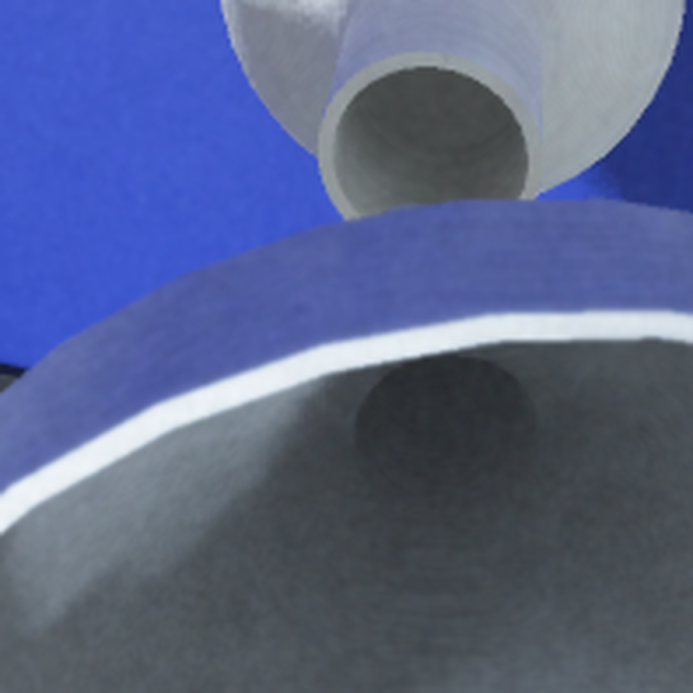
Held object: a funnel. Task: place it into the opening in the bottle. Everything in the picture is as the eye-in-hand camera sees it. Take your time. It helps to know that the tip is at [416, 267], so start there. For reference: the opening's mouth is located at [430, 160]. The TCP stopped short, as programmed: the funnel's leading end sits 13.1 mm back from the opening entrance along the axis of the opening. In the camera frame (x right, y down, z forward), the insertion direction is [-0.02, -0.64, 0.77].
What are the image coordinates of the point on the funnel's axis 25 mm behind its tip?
[441, 405]

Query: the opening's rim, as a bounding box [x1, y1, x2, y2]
[333, 66, 528, 247]

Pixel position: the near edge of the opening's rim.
[442, 68]

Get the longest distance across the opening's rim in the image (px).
197

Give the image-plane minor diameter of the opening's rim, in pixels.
178

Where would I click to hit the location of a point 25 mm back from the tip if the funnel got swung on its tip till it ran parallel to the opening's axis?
[393, 446]

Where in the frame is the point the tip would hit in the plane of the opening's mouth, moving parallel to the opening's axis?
[426, 195]

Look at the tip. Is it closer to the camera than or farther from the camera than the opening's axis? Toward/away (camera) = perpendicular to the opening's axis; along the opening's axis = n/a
farther

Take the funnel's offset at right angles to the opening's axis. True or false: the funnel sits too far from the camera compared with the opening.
True

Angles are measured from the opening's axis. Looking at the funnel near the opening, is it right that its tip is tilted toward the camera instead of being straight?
No

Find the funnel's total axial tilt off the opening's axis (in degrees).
11
